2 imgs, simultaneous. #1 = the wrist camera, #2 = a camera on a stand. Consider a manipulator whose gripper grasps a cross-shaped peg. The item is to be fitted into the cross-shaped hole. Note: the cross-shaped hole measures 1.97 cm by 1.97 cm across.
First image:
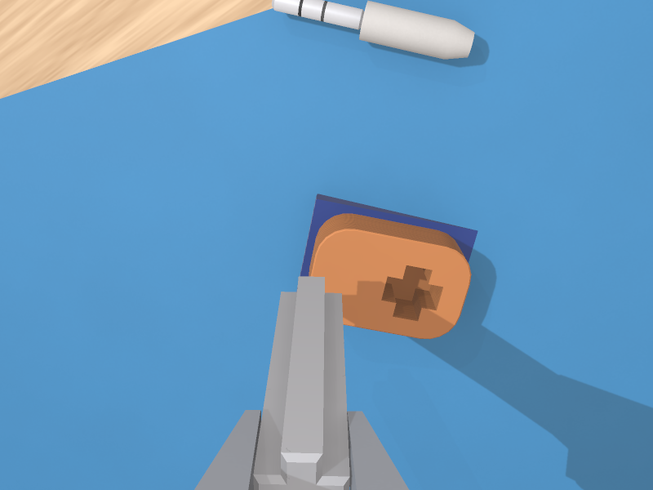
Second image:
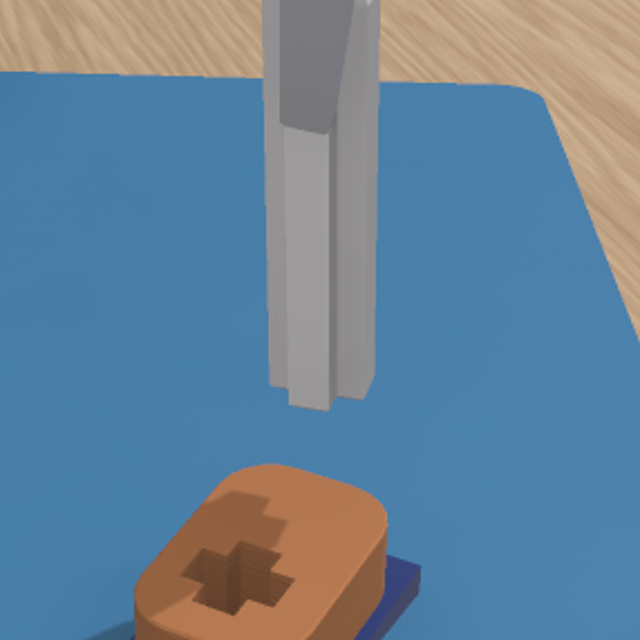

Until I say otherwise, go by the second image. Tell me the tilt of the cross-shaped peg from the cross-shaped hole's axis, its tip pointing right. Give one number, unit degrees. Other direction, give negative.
+1.4
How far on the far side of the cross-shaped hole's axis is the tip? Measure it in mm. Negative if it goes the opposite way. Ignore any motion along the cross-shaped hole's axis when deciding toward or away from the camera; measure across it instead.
+31.4
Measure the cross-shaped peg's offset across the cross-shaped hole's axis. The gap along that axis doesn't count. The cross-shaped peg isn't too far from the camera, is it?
Yes, it is.
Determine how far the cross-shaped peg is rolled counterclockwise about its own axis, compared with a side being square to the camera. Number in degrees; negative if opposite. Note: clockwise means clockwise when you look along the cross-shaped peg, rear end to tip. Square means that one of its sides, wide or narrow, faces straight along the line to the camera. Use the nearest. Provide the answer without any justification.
-15.7
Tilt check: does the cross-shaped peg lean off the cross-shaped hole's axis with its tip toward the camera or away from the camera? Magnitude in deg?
Toward, 0.8 deg
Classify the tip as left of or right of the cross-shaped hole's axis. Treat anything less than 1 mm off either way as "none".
Right
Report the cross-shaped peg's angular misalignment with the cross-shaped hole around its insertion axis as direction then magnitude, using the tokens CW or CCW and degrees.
CCW 10.1
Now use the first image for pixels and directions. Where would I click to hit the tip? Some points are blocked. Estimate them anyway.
(311, 302)
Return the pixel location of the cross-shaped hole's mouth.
(412, 293)
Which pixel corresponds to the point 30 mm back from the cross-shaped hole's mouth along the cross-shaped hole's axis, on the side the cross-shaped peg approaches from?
(425, 335)
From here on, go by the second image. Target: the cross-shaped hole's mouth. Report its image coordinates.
(237, 577)
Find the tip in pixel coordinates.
(321, 386)
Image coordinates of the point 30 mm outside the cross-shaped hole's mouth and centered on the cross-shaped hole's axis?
(236, 450)
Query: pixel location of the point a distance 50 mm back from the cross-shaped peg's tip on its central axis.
(321, 154)
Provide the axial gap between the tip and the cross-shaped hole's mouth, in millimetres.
21.7 mm
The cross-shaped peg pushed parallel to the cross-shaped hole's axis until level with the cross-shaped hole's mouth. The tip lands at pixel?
(319, 474)
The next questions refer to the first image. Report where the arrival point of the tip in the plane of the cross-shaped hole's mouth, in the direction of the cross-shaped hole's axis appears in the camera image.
(312, 274)
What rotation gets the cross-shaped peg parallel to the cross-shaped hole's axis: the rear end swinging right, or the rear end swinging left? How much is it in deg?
Right, 0.6 deg
